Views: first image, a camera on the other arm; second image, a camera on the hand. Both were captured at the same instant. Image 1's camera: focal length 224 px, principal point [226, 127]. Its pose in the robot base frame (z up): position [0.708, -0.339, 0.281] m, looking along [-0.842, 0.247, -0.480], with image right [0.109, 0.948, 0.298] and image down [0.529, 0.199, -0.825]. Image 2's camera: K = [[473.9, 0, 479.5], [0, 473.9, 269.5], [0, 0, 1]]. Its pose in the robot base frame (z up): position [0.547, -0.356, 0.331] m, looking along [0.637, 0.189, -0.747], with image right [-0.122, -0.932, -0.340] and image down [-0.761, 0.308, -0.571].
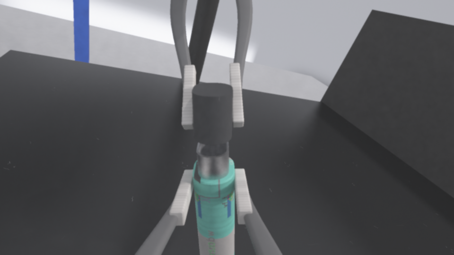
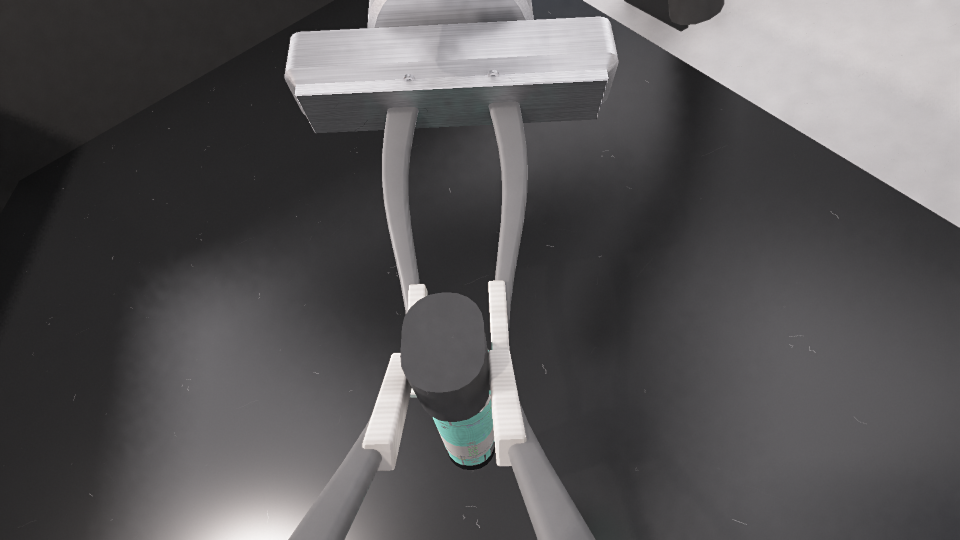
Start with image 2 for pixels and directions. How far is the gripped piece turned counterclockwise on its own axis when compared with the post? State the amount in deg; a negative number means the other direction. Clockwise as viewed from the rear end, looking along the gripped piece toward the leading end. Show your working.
Across its leading end, its midline runs from [419, 378] to [489, 374]
Matched to the post, that would run from [419, 378] to [489, 374]
So it's rolled about 0°
Answer: 0
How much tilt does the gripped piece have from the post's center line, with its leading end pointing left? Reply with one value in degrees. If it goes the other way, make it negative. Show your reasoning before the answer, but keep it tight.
Leading end at [454, 376]
20 mm back along its center line: [445, 346]
If it were straight, that would be at [447, 347]
The difference has a component of 2.6 px left
At about 4.19 px/mm, that's 2.6 / 4.19 = 0.6 mm
Its rear end leans asin(0.6 / 20) = 2° that way, so its leading end points right
Answer: -2
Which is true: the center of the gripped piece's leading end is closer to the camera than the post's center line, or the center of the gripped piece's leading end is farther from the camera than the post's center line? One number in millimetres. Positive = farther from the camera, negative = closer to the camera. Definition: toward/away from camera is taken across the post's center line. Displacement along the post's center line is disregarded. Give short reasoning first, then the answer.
Image 2: leading end at [454, 376], post at [454, 358]
Image 1: leading end at [213, 133], post at [213, 146]
Let g be the gap along the axis, d the offset away from image 2's camera, and s the offset to the right in image 2
s ≈ -1.2 mm
In image 2 it looks -4.6 mm out along the axis: 0.38 g + 0.93 d + 0.01 s = -4.6
In image 1 it looks 6.7 mm out along the axis: 0.87 g - 0.49 d - 0.06 s = 6.7
Solving: g = 3.9 mm, d = -6.5 mm
Answer: -6.5
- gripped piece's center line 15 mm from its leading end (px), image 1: [212, 107]
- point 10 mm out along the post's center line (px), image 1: [212, 128]
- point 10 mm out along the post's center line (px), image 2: [452, 344]
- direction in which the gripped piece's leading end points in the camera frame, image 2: [0.07, 0.54, 0.84]
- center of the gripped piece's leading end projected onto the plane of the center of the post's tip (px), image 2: [455, 380]
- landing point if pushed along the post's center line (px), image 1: [213, 140]
